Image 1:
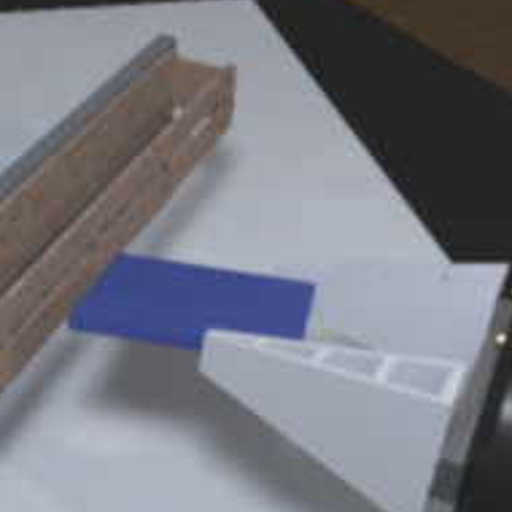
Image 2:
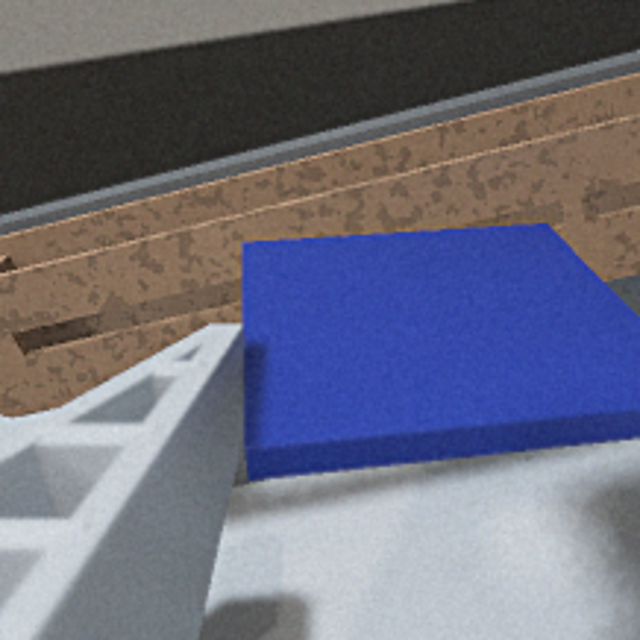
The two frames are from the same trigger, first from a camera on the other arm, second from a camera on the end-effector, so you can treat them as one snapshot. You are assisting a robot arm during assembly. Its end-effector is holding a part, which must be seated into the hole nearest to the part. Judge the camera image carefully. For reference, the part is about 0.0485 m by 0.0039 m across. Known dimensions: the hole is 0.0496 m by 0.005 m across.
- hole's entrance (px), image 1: (54, 290)
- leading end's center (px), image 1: (93, 287)
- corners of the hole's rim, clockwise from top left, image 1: (94, 239), (94, 252), (9, 347), (8, 333)
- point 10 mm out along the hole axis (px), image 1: (84, 300)
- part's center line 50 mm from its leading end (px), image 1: (267, 315)
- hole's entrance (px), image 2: (424, 247)
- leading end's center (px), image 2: (398, 243)
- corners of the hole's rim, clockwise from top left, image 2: (285, 267), (560, 200), (565, 227), (294, 292)
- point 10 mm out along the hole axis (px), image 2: (423, 271)
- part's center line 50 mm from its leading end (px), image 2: (468, 389)
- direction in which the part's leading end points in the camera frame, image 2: [-0.20, -0.43, 0.88]
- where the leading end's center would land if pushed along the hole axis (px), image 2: (401, 212)
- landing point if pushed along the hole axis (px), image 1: (49, 274)
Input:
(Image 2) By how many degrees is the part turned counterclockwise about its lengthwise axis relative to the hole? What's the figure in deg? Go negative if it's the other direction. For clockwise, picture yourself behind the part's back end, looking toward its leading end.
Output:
-15
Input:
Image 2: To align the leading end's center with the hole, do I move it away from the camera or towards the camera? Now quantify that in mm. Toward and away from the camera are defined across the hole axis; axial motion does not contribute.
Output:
away, 6 mm
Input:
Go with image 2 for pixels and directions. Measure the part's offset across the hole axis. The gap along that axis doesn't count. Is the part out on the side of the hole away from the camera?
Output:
No
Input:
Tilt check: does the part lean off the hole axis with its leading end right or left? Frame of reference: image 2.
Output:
left
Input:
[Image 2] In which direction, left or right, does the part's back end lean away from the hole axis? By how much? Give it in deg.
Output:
right, 11 degrees
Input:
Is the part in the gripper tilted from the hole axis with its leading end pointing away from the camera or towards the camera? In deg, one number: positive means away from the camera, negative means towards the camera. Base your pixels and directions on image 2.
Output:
4
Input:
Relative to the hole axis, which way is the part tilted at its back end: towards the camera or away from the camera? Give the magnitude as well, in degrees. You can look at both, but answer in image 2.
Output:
towards, 4 degrees
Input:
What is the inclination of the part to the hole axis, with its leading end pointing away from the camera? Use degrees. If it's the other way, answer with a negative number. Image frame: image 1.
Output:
-8
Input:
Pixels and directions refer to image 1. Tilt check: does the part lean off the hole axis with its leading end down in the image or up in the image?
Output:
down
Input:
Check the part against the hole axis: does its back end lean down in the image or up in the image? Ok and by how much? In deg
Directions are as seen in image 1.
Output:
up, 8 degrees
